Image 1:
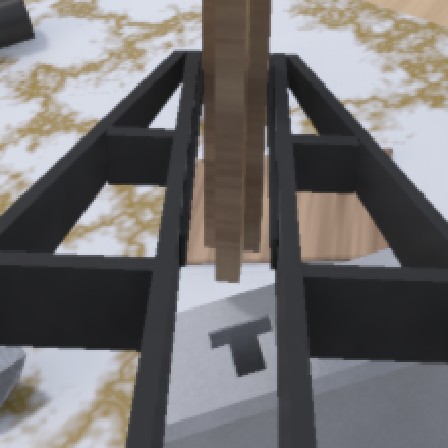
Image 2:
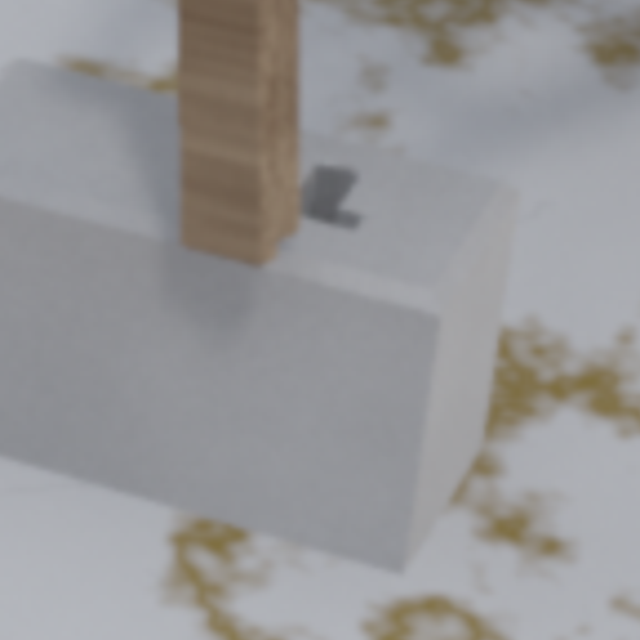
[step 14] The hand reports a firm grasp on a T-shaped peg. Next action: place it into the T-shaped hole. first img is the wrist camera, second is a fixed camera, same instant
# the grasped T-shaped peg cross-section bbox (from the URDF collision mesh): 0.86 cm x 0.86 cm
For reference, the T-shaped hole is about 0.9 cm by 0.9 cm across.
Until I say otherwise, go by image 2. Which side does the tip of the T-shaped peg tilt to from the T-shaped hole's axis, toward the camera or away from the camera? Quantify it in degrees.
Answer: Toward, 13 degrees
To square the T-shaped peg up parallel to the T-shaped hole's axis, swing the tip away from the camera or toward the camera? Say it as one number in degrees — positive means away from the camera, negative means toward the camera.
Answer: 13
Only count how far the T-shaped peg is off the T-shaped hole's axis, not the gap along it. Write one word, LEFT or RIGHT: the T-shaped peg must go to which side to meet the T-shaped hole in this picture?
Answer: RIGHT
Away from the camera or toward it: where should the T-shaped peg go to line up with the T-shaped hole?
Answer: Away from it
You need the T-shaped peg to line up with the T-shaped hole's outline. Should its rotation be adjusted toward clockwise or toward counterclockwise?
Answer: It should be adjusted toward counterclockwise.
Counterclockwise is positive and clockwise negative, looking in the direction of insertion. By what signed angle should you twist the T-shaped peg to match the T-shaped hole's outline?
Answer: +19°
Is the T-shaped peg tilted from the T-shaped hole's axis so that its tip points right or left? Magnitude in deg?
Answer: Right, 7 degrees
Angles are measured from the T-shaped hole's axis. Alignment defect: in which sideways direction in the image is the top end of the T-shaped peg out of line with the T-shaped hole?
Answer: Left
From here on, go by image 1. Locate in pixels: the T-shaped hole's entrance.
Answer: (245, 347)
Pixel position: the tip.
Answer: (230, 261)
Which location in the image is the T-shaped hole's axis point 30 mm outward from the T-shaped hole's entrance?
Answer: (198, 177)
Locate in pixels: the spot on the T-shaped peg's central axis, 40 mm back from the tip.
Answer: (233, 54)
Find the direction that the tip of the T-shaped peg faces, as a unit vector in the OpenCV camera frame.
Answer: [-0.02, 0.80, 0.60]
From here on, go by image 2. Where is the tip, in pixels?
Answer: (252, 245)
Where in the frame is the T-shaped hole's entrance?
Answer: (322, 191)
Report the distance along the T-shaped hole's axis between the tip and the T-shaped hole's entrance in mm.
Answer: 2.6 mm
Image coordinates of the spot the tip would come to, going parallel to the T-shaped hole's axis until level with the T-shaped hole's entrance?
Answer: (249, 270)
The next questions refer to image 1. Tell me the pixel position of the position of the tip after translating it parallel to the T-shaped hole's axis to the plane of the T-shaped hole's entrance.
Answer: (233, 274)
